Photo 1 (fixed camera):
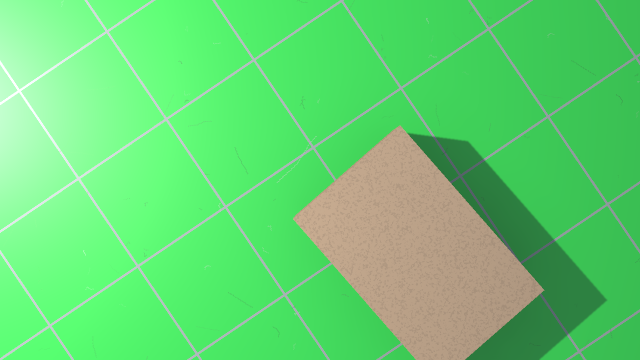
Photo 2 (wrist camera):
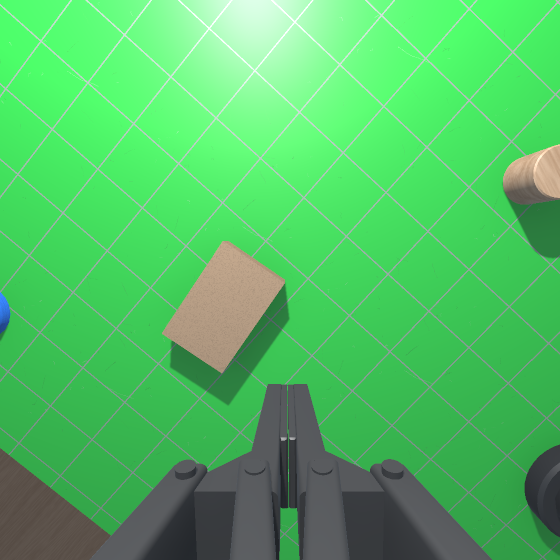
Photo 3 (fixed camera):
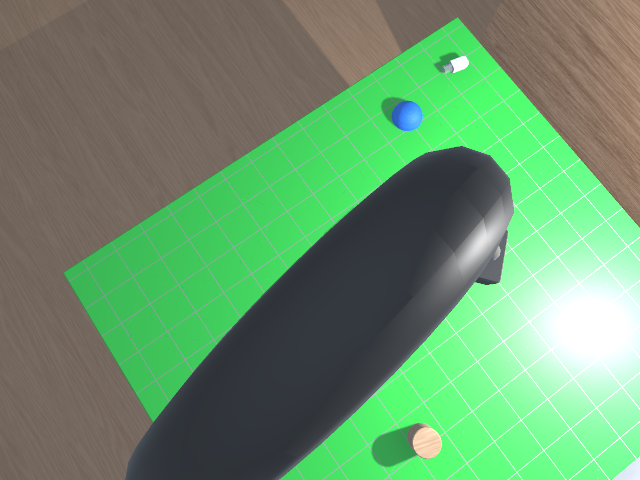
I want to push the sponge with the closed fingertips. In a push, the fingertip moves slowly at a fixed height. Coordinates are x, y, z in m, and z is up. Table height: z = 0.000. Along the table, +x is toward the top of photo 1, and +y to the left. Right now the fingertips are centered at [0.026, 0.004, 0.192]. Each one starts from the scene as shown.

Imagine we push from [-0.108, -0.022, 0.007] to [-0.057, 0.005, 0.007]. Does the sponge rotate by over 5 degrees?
No.

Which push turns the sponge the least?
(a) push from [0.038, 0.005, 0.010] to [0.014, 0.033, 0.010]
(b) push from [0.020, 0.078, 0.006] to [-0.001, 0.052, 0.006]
(b)

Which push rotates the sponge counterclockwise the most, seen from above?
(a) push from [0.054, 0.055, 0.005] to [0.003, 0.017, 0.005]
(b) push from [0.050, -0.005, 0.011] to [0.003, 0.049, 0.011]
(b)

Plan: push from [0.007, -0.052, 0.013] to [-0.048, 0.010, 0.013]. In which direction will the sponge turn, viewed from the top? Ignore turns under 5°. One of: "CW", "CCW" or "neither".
CW

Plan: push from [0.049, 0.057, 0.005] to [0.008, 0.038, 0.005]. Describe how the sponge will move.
It slides along with almost no turn.

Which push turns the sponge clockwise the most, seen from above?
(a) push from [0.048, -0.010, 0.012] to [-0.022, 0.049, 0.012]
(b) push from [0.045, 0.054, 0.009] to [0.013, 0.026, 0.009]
(b)
